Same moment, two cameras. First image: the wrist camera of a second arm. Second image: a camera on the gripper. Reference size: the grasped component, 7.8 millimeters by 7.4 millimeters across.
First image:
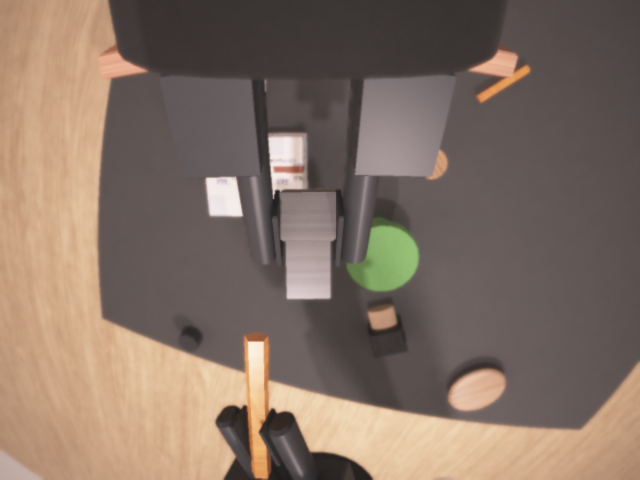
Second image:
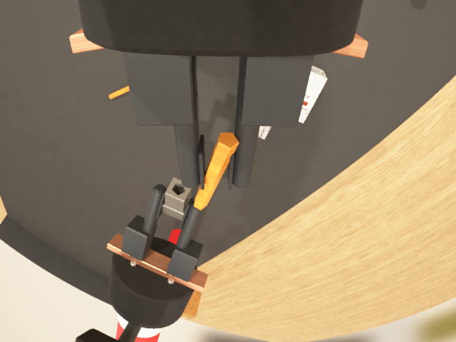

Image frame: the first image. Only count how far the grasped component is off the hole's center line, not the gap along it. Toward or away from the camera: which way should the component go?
Away from the camera
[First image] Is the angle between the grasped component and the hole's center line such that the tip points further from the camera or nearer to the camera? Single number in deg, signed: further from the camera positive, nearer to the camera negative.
-0.4
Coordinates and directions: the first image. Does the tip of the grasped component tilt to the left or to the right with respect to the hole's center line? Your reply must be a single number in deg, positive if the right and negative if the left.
2.9
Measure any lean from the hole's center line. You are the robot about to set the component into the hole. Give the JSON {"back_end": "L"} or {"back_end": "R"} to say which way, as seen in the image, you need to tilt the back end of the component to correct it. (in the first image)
{"back_end": "R"}
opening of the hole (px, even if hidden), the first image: [308, 293]
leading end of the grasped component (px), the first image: [256, 336]
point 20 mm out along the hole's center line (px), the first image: [309, 346]
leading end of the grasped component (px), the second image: [200, 203]
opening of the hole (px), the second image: [178, 188]
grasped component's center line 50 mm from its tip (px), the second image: [219, 159]
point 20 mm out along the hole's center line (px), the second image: [180, 173]
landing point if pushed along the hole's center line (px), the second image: [197, 211]
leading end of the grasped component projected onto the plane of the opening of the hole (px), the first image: [253, 301]
